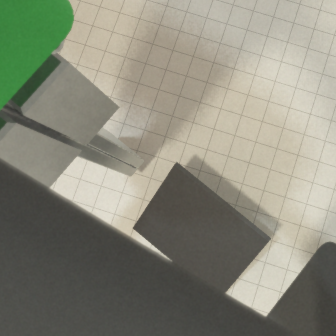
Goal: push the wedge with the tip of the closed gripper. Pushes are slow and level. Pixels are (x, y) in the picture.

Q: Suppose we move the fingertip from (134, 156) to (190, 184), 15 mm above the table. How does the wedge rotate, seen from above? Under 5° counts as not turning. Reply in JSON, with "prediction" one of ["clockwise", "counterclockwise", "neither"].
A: {"prediction": "clockwise"}
